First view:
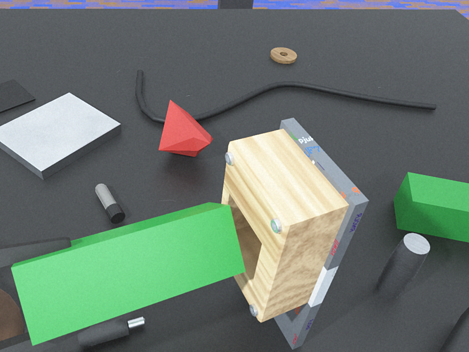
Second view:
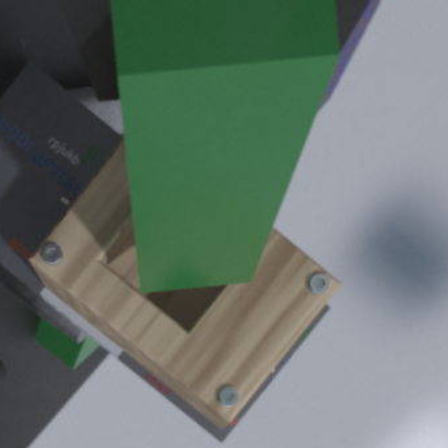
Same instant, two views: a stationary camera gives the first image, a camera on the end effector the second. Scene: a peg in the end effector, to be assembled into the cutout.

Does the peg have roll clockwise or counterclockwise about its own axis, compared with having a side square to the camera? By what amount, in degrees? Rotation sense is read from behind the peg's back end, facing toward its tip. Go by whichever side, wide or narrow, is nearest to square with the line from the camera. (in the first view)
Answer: 11° clockwise
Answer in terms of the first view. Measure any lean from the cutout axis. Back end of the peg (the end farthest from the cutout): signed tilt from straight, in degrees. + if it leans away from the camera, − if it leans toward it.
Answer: 3°
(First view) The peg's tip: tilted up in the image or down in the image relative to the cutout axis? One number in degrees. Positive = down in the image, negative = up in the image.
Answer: 1
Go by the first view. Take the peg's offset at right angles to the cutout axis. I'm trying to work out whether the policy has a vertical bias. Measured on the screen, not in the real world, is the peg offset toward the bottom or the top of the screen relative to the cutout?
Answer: Top
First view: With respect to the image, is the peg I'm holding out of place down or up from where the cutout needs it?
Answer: up
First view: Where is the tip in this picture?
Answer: (226, 234)
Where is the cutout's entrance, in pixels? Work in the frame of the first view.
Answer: (239, 238)
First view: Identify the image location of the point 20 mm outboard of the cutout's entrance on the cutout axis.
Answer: (203, 250)
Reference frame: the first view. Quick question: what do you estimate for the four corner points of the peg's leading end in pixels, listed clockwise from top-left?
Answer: (209, 202), (229, 204), (245, 271), (223, 260)
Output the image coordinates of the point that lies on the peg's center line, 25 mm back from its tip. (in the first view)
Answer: (179, 249)
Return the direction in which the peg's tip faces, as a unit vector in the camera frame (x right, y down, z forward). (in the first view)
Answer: [0.91, -0.24, 0.34]
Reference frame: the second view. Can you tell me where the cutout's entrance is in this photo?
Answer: (179, 250)
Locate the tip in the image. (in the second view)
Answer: (190, 232)
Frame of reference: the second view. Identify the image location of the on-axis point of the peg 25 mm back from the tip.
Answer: (194, 190)
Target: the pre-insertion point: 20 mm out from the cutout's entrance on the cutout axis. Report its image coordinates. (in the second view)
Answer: (181, 225)
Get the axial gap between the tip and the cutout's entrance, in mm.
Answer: 5.4
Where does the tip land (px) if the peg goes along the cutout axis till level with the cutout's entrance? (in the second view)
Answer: (189, 238)
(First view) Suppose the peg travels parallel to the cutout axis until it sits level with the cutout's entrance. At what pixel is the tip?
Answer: (235, 231)
